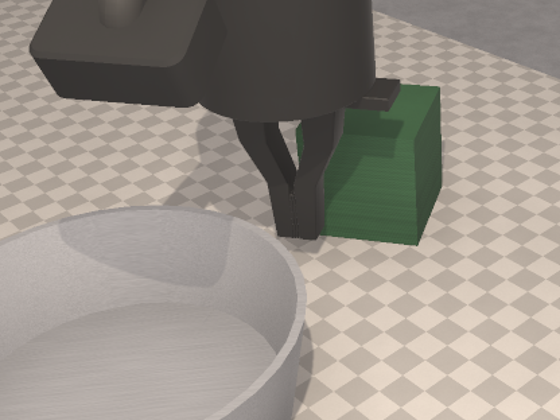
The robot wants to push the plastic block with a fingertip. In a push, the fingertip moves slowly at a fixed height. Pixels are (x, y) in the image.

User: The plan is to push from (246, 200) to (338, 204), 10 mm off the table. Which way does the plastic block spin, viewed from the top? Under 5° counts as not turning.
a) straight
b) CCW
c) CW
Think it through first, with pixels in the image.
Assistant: In the image, it goes mostly right.
The center of mass is at (373, 159). Projected to the push's height, it's at (375, 192).
The push's line passes below the center of mass.
Pushing right, below the center of mass, turns it counterclockwise.
Answer: b
